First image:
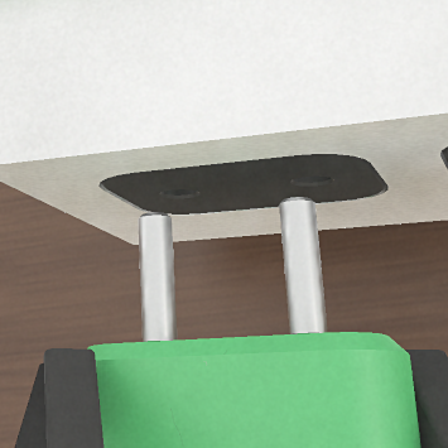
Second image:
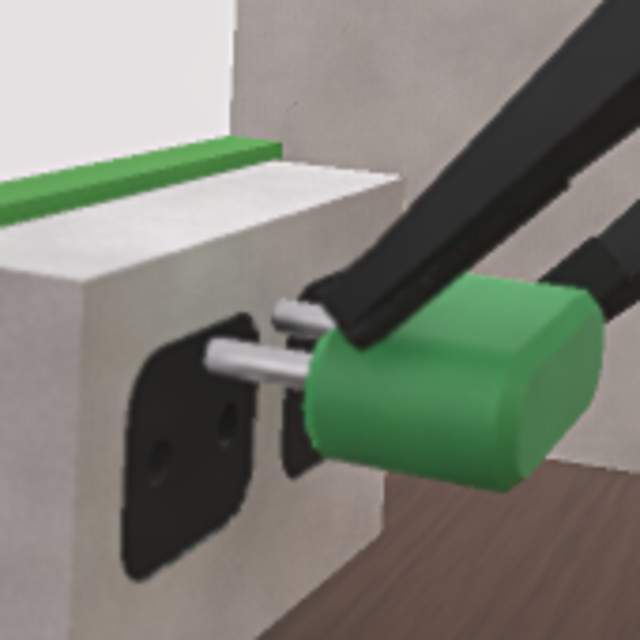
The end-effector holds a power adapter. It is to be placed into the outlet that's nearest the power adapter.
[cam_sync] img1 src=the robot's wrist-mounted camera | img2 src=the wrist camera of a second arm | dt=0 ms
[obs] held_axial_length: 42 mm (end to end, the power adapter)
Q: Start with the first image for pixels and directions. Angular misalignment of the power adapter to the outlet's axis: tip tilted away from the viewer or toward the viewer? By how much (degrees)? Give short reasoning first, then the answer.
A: Tip at (223, 207)
20 mm back along its center line: (234, 372)
If it were straight, that would be at (234, 372)
The difference has a component of 0.1 px away from the viewer
At about 0.64 px/mm, that's 0.1 / 0.64 = 0.2 mm
Its tail end leans asin(0.2 / 20) = 1° that way, so its tip points toward the viewer
Answer: 1° toward
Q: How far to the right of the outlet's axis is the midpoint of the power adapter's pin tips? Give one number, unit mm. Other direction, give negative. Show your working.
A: Tip at (223, 207), outlet at (244, 187)
Gap along the axis ≈ 5.7 mm
Pushed straight in, it lands at (220, 163)
Its miss has a component of 21.7 px to the left
Scale that way ≈ 7.52 px/mm
Offset = 21.7 / 7.52 = 2.9 mm
Answer: -2.9
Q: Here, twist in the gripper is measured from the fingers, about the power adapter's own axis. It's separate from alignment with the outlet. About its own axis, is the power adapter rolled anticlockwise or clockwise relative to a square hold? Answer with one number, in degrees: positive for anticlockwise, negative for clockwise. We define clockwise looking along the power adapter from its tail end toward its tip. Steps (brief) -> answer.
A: Across its tip, its midline runs from (140, 216) to (313, 198)
Square in the fingers, that would run from (132, 207) to (314, 207)
So it's rolled about 29° anticlockwise
Answer: +29
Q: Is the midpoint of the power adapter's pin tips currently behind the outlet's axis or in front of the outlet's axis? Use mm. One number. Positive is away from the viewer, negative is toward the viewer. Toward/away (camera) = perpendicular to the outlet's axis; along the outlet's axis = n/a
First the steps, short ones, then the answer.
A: The first image: tip at (223, 207), outlet at (244, 187)
The second image: tip at (245, 334), outlet at (195, 441)
Let g be the gap along the axis, d the offset away from the first image's camera, and s the offset to the right in the first image
s ≈ -2.9 mm
In the first image it looks 2.4 mm out along the axis: 0.98 g + 0.22 d = 2.4
In the second image it looks -14.3 mm across the axis (down is positive): 1.0 d - 0.08 s = -14.3
Solving: g = 5.7 mm, d = -14.5 mm
Answer: -14.5
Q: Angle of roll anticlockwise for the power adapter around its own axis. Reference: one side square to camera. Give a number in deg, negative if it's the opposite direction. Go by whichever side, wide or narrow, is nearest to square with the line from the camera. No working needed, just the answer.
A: +19
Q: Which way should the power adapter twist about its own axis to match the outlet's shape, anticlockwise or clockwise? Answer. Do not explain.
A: clockwise
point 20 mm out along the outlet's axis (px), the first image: (254, 335)
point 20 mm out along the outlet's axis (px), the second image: (338, 469)
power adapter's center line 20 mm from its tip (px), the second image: (391, 359)
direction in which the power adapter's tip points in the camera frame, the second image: [-0.93, -0.11, 0.36]
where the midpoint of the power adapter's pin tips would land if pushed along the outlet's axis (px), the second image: (204, 328)
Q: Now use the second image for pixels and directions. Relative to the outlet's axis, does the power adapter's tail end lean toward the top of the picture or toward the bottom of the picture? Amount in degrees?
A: 0°
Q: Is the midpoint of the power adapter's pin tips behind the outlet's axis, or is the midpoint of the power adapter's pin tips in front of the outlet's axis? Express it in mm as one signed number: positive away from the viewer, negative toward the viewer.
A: -3.6
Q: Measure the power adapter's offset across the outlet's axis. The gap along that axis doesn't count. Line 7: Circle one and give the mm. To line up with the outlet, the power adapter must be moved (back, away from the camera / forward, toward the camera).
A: Back, away from the camera, 3.6 mm
